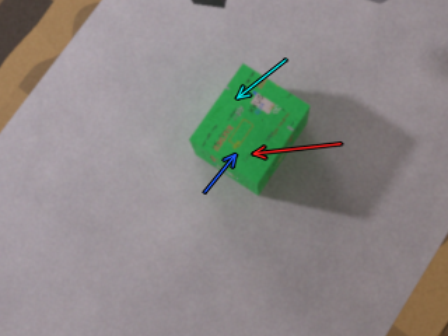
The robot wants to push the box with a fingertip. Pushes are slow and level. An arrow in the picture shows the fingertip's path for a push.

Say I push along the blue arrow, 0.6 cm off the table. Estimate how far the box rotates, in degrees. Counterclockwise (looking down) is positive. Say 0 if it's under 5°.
0
